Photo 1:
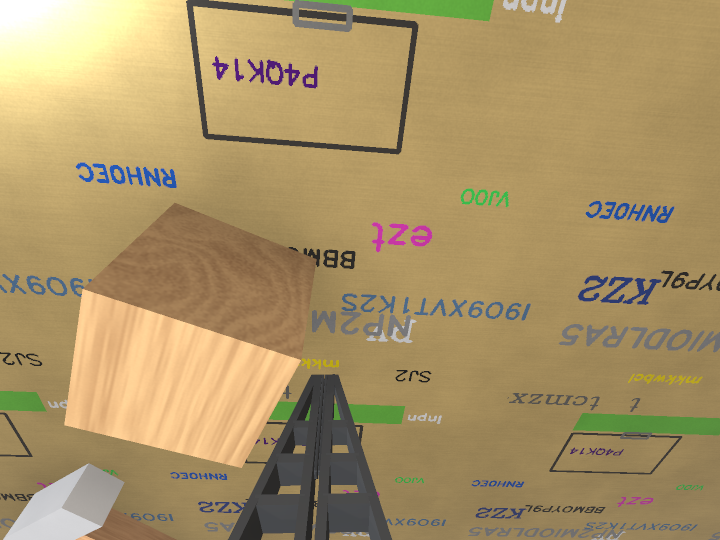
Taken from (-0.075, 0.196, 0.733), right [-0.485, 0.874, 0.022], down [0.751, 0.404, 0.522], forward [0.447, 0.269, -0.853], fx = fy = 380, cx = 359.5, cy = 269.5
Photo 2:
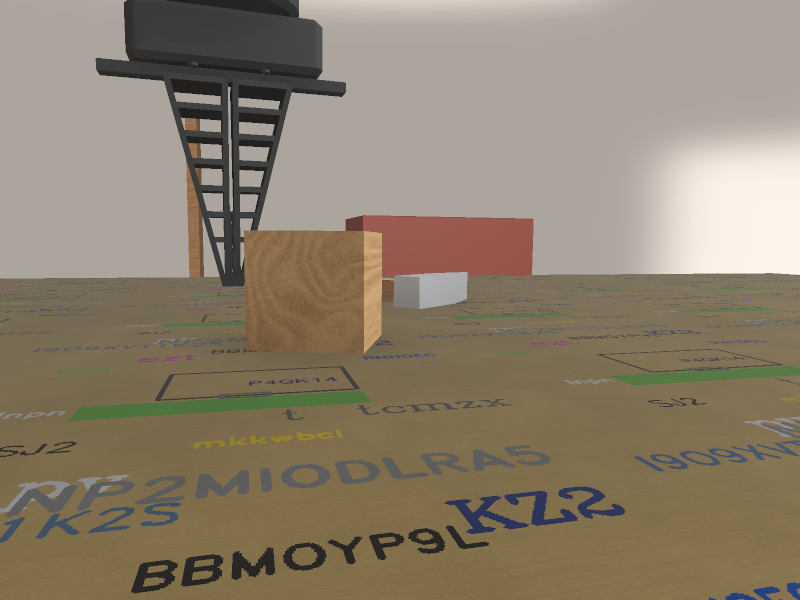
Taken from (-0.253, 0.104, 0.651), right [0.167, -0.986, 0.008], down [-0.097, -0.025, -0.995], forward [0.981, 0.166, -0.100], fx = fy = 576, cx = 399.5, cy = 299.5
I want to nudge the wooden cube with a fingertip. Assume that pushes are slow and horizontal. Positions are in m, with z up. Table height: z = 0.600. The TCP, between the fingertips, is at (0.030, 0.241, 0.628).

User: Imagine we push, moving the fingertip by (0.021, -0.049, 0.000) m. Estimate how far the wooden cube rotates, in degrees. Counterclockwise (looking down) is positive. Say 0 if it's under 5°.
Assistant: -48

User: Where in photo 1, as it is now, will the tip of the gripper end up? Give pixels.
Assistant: (184, 370)

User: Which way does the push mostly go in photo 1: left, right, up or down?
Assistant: left
